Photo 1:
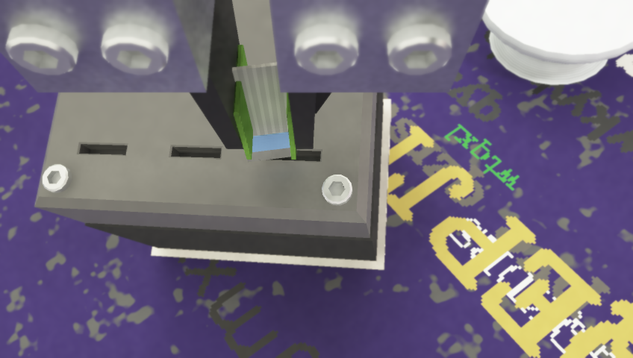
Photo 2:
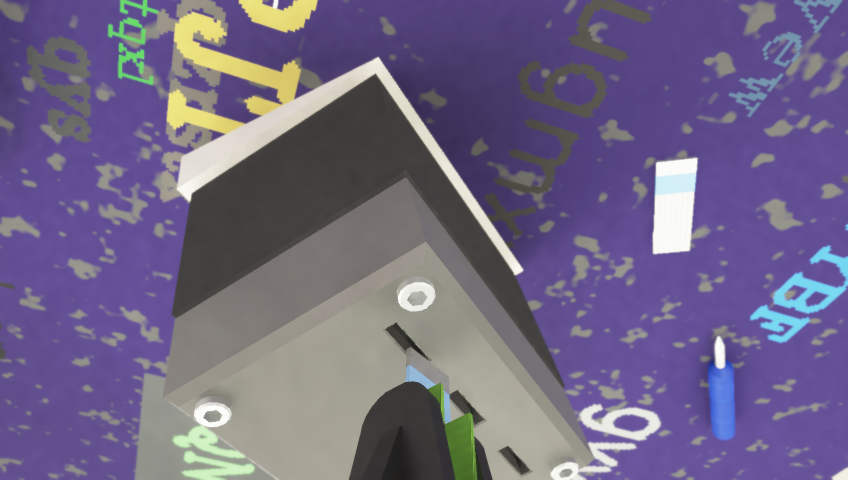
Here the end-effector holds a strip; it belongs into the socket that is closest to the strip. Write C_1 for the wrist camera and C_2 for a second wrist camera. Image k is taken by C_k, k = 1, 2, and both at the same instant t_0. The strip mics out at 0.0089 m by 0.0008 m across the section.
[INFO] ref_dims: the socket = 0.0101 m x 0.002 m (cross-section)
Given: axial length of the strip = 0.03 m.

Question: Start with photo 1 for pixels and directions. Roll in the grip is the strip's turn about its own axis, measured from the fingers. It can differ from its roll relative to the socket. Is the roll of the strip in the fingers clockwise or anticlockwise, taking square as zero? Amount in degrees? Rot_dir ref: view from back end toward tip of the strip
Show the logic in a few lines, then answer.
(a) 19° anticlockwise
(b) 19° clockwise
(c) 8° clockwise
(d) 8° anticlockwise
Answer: Across its tip, its midline runs from x=247, y=160 to x=294, y=154
Square in the fingers, that would run from x=247, y=157 to x=294, y=157
So it's rolled about 8° anticlockwise
So: d

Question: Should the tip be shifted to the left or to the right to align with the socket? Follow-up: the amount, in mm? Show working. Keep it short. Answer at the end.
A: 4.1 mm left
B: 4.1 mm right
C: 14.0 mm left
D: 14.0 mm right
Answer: Tip at x=271, y=157, socket at x=294, y=154
Gap along the axis ≈ 1.5 mm
Pushed straight in, it lands at x=273, y=159
Its miss has a component of 21.1 px to the left
Scale that way ≈ 5.15 px/mm
Offset = 21.1 / 5.15 = 4.1 mm
So: B

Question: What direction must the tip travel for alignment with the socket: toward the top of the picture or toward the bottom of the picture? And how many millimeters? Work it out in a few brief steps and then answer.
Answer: Tip at x=271, y=157, socket at x=294, y=154
Gap along the axis ≈ 1.5 mm
Pushed straight in, it lands at x=273, y=159
Its miss has a component of 3.8 px toward the bottom of the picture
Scale that way ≈ 5.0 px/mm
Offset = 3.8 / 5.0 = 0.8 mm
So: up, 0.8 mm

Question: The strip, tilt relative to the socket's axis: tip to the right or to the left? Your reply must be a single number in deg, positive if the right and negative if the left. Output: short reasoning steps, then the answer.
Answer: Tip at x=271, y=157
20 mm back along its center line: x=261, y=103
If it were straight, that would be at x=243, y=118
The difference has a component of 16.7 px to the right
At about 6.39 px/mm, that's 16.7 / 6.39 = 2.6 mm
Its back end leans asin(2.6 / 20) = 7° that way, so its tip points to the left
So: -7

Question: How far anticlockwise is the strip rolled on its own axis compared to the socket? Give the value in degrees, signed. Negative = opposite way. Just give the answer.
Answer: 12

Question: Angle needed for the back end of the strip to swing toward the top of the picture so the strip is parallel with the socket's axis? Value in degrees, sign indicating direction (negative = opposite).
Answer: -7
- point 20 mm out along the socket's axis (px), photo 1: x=271, y=116
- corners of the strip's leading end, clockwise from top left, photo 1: x=247, y=158, x=294, y=152, x=294, y=156, x=248, y=162
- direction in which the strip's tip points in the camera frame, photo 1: [0.00, 0.38, 0.93]
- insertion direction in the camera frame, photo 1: [0.13, 0.26, 0.96]
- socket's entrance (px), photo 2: x=407, y=345
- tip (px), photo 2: x=428, y=363
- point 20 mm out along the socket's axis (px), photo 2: x=431, y=449
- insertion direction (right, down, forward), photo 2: [-0.18, -0.58, 0.80]
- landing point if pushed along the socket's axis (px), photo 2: x=426, y=356
